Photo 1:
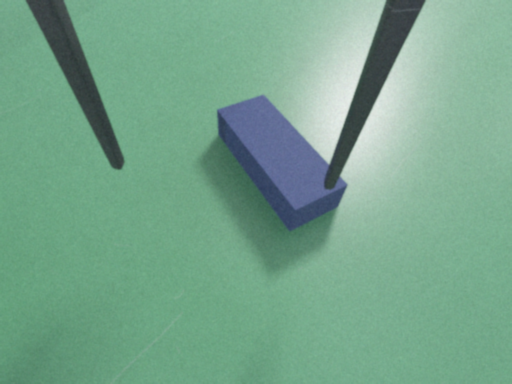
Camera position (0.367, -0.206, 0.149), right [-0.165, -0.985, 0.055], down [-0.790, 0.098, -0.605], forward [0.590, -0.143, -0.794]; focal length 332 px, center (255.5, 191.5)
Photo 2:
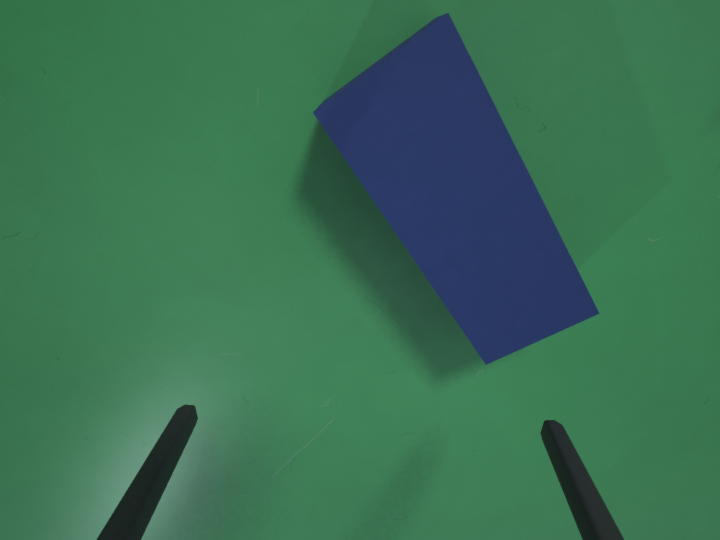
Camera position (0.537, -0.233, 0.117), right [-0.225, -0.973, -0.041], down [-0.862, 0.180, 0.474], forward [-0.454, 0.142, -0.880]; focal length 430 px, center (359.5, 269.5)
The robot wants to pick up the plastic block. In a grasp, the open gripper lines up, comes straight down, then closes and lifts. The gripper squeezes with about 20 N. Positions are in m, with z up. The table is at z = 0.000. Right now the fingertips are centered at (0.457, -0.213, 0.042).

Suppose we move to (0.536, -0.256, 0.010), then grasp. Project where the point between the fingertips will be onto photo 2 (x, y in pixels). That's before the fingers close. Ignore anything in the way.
(485, 17)

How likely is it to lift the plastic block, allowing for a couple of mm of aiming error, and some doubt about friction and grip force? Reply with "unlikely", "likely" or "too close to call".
unlikely

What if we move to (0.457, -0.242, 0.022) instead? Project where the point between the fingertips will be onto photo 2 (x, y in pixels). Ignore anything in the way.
(471, 352)

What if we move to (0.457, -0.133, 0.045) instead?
(71, 470)

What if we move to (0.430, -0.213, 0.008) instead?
(387, 400)

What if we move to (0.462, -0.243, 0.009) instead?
(463, 310)

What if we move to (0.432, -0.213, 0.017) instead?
(386, 414)
